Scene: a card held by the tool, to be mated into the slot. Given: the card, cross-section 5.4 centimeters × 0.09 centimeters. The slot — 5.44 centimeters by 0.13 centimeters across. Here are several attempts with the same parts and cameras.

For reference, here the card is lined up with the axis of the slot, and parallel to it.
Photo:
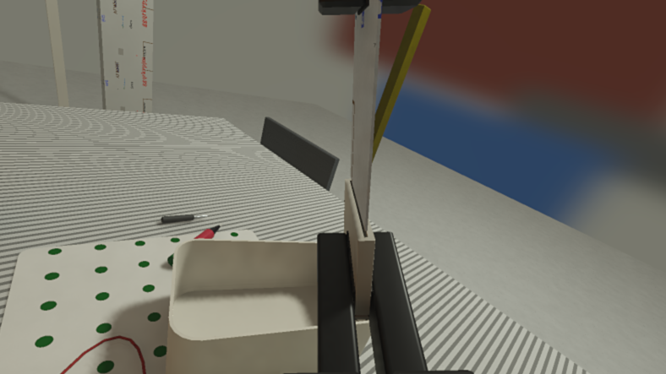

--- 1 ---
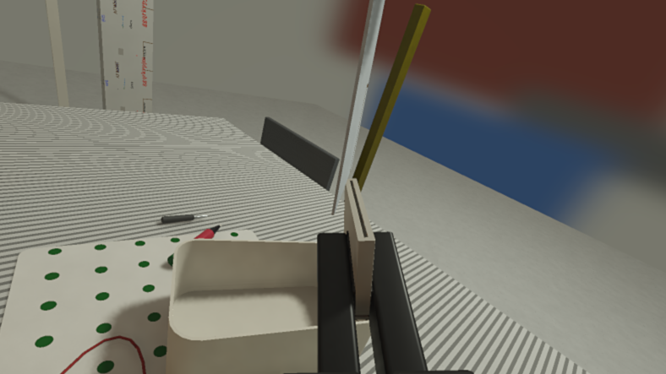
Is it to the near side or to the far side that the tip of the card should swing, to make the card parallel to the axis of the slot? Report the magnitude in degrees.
2 deg to the far side
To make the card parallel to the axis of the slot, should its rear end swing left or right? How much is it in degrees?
9 deg left
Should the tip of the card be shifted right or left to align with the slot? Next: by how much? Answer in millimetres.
6 mm right
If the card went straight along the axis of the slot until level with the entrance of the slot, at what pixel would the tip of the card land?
(343, 212)
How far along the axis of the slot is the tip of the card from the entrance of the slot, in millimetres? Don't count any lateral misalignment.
11 mm

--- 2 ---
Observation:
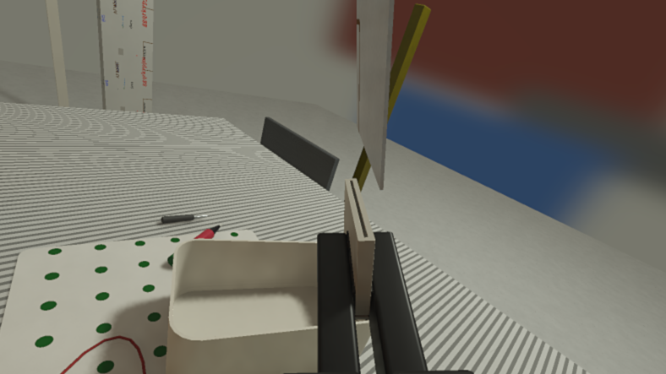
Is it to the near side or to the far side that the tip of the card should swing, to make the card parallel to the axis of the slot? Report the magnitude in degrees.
6 deg to the near side
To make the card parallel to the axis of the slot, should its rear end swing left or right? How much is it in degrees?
2 deg right
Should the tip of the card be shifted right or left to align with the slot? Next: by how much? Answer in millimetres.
3 mm left
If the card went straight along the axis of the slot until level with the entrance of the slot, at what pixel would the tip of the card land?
(362, 225)
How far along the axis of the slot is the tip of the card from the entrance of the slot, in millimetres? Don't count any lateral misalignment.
28 mm

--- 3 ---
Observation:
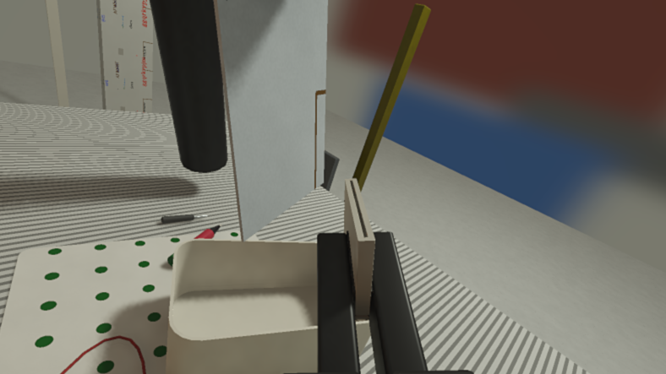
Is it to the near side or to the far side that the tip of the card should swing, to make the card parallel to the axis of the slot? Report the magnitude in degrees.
2 deg to the far side
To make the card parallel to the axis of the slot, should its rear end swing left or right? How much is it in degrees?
2 deg left
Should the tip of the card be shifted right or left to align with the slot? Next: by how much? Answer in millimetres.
26 mm right
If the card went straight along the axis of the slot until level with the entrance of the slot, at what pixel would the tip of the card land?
(292, 231)
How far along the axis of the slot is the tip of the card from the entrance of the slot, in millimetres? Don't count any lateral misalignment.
10 mm

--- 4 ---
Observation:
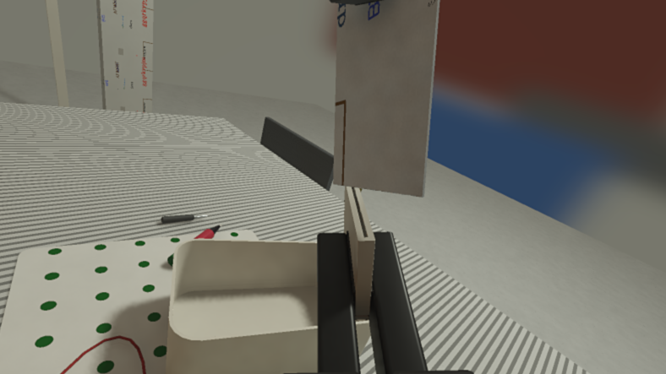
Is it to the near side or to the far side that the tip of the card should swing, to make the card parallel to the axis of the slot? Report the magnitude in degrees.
18 deg to the far side
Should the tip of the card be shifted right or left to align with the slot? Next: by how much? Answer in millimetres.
5 mm left
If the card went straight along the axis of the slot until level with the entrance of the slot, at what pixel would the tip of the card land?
(368, 211)
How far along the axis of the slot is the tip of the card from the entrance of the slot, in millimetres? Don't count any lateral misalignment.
10 mm

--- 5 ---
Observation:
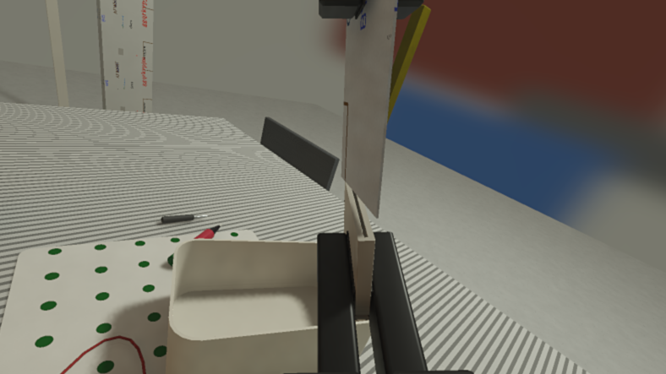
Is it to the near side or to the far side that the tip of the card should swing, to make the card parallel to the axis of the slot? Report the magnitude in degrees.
5 deg to the far side
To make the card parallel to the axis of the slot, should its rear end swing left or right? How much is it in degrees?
1 deg left
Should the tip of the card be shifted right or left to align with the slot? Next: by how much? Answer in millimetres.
0 mm
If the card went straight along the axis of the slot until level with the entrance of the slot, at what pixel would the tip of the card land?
(356, 199)
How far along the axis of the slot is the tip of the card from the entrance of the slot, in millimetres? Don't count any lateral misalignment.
3 mm

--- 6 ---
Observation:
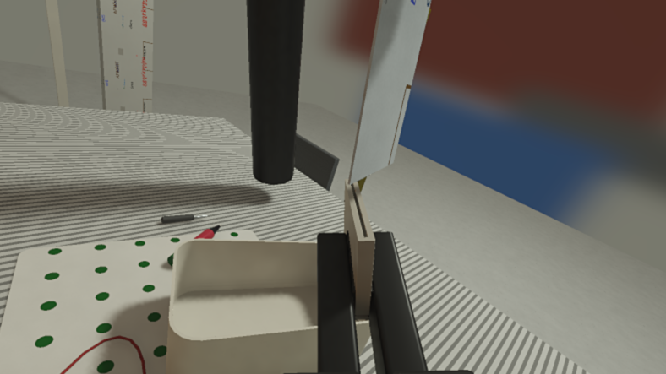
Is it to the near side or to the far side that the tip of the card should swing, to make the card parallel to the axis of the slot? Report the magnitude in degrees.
6 deg to the far side
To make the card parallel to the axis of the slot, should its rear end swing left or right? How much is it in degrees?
8 deg left
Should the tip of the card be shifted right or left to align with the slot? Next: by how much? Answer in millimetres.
7 mm left
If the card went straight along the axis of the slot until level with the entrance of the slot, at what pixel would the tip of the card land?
(372, 195)
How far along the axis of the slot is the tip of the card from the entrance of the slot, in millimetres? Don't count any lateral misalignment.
11 mm

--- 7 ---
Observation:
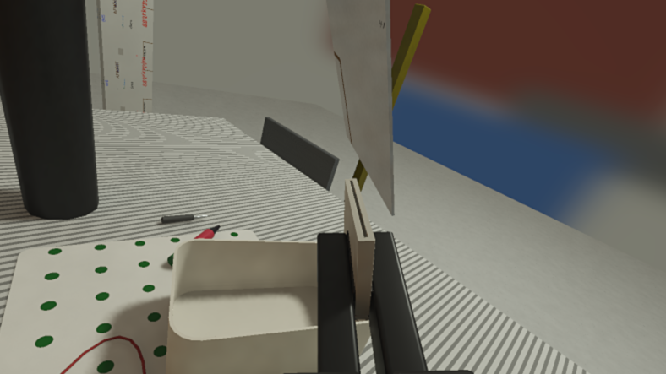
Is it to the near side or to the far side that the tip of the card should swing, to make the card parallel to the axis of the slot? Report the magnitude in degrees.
20 deg to the near side
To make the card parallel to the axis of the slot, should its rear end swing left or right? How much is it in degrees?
7 deg right
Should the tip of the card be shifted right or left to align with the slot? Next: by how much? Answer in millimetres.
3 mm left
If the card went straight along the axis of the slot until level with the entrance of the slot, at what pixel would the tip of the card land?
(364, 206)
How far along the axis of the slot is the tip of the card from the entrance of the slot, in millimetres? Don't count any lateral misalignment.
17 mm
